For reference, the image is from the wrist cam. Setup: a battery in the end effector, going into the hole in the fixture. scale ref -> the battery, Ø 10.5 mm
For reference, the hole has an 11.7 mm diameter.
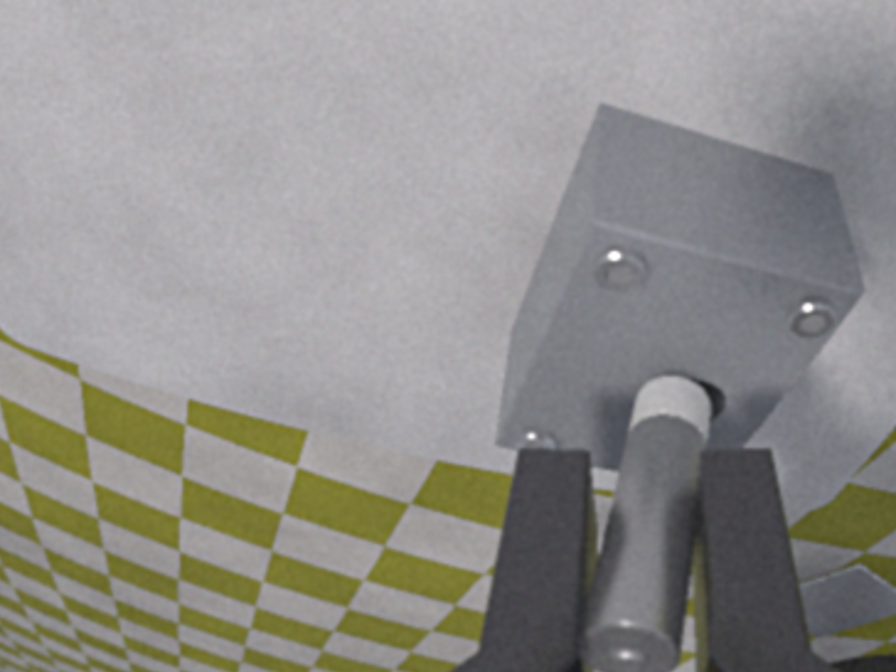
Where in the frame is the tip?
[673, 405]
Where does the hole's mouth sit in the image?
[687, 403]
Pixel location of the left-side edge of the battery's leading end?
[638, 403]
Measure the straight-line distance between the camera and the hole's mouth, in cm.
12.5 cm
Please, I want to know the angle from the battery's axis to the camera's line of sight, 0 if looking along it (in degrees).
37°
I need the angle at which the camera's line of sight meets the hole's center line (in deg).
54°
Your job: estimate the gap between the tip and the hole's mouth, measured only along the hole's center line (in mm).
3.5 mm
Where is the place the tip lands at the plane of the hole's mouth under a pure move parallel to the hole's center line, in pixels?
[672, 385]
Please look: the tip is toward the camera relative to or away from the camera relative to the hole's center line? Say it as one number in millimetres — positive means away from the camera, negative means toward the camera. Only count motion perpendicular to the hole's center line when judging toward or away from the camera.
-4.5
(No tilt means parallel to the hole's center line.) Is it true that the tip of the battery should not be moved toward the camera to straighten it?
No
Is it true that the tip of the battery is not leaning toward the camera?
Yes
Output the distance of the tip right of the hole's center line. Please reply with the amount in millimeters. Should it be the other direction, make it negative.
-2.0
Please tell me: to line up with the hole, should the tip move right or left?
right
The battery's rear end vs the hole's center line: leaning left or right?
left
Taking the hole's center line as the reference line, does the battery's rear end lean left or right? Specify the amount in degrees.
left, 7°
